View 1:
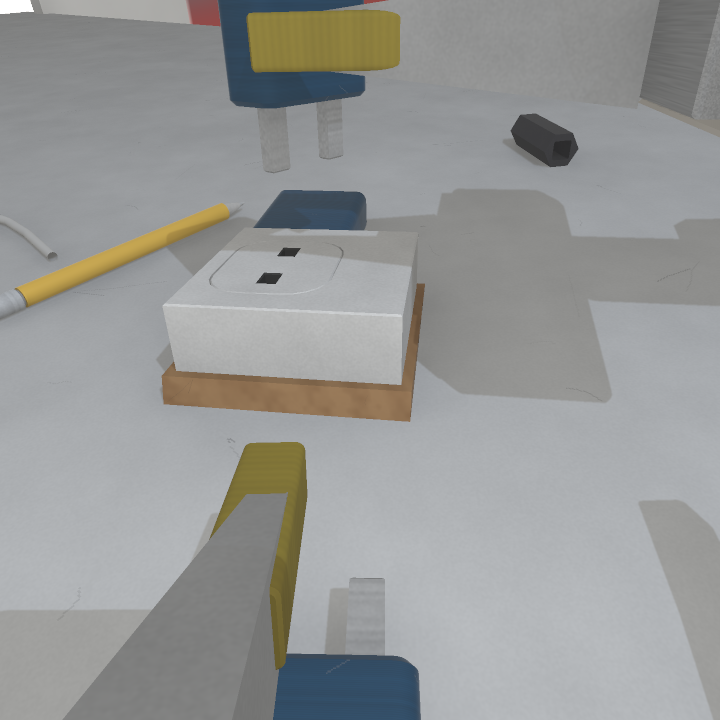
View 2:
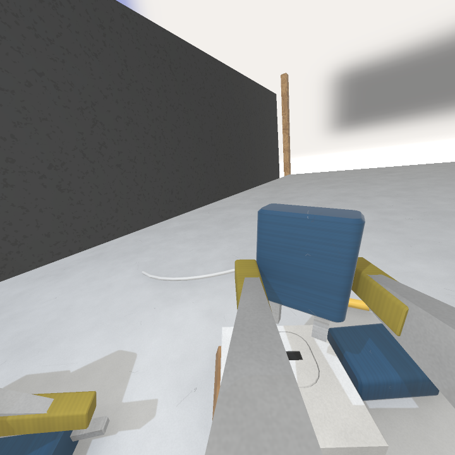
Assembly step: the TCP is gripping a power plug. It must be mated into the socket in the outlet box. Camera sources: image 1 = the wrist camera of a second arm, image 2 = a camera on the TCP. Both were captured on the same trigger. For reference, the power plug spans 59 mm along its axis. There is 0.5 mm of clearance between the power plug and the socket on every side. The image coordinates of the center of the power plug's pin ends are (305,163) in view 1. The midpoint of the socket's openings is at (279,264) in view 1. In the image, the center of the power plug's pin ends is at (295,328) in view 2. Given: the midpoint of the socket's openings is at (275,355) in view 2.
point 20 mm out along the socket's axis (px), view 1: (273,197)
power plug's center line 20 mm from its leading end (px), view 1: (300,86)
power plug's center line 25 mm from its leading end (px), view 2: (299,284)
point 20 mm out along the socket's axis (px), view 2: (277,328)
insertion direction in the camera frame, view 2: [0.02, 0.95, 0.32]
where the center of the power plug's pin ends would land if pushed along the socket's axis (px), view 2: (290,369)
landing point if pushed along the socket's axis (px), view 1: (311,258)
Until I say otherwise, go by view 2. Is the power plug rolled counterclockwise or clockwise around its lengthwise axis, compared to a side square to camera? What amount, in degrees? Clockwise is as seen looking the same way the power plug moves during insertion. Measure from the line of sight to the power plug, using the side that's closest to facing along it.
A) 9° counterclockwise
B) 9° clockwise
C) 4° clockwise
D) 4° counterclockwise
B
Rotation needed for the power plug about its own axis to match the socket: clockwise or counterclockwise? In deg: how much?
31° counterclockwise
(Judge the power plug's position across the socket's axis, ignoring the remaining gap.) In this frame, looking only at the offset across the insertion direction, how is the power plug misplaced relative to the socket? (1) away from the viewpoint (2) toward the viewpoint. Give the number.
2
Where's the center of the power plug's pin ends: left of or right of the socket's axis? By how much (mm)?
8.7 mm right
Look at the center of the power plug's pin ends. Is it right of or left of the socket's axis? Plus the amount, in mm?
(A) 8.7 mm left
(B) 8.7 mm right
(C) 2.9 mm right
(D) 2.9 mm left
B
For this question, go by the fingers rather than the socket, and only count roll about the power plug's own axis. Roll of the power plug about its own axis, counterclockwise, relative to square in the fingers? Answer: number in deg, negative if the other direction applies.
-31
